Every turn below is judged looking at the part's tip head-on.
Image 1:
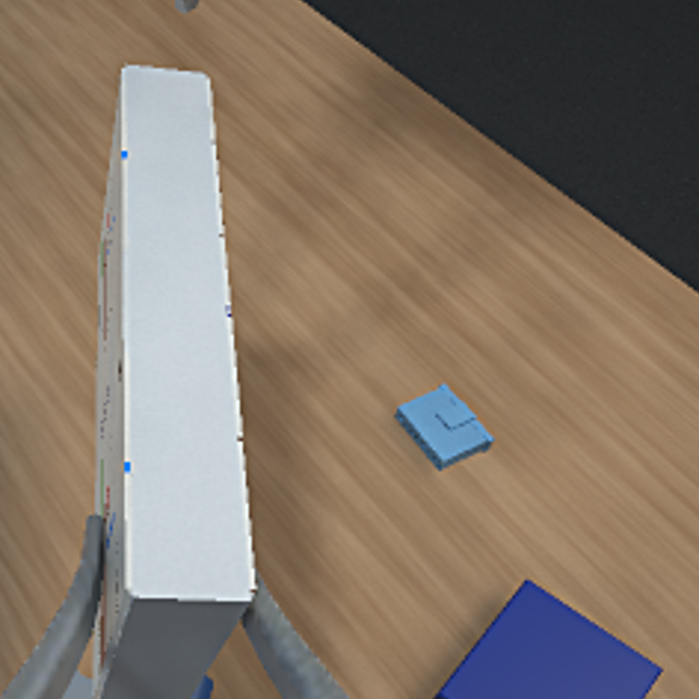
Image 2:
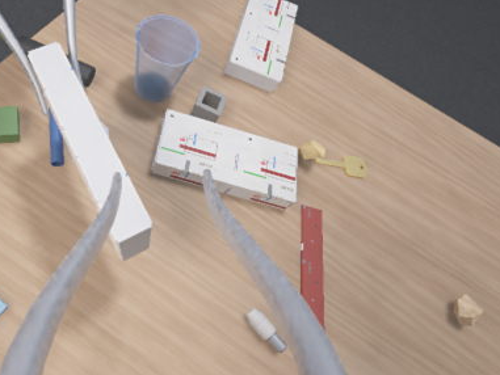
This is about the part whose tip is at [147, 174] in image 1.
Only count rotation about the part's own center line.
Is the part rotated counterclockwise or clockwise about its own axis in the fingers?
counterclockwise
